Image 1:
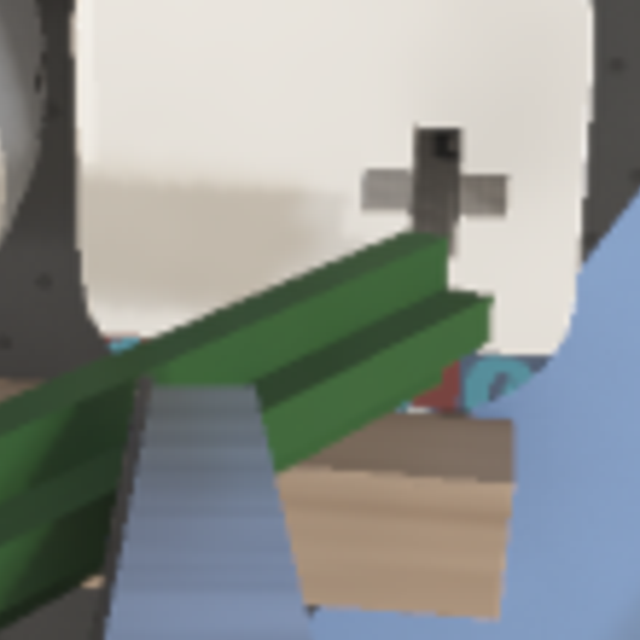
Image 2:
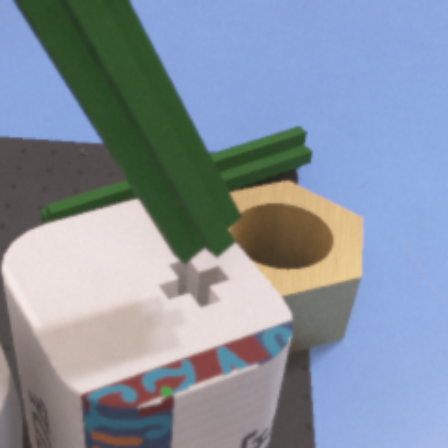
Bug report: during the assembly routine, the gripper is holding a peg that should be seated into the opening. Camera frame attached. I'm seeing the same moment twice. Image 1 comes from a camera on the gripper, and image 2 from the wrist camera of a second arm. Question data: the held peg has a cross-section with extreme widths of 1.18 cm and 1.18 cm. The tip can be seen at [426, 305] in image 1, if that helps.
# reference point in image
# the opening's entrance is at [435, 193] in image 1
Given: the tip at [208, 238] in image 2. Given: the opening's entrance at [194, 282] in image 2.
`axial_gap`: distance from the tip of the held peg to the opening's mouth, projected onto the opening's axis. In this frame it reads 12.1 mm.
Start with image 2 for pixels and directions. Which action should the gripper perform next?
Tilt the peg's back end 29 degrees right and 2 degrees farther from the camera, pivoting on its tip. Twist it 3 degrees clockwise, as seen from its back end. Move the peg 1.8 mm left and 3.2 mm farther from the camera. Then push it straight in.

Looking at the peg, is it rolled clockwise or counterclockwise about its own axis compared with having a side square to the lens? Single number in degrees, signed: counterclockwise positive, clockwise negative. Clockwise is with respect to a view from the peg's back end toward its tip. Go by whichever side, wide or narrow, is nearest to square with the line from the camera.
14
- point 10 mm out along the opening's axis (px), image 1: [430, 252]
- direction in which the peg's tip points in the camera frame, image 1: [0.42, -0.17, 0.89]
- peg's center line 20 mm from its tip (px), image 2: [148, 134]
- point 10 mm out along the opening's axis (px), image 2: [197, 235]
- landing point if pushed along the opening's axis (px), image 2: [203, 295]
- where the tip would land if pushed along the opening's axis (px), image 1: [431, 232]
